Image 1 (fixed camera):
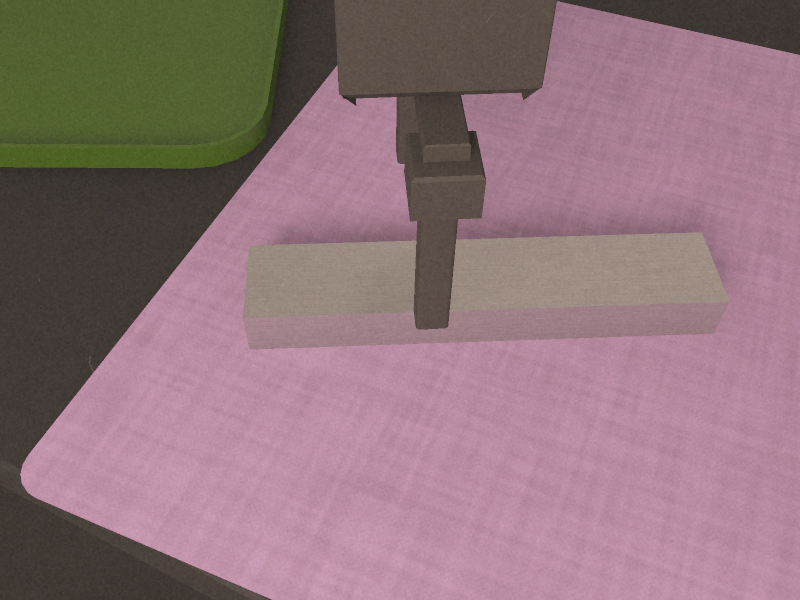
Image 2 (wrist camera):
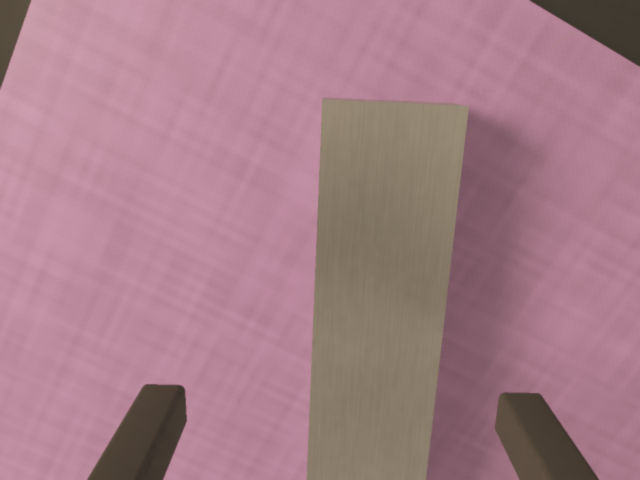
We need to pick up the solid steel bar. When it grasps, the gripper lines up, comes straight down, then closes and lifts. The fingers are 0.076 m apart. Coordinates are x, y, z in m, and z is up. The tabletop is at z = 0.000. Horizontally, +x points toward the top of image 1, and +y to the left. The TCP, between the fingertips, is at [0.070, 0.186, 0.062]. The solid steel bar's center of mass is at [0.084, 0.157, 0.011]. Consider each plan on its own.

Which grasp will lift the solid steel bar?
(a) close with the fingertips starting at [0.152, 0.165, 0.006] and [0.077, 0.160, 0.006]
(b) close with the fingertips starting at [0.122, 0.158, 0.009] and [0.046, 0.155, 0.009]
(b)
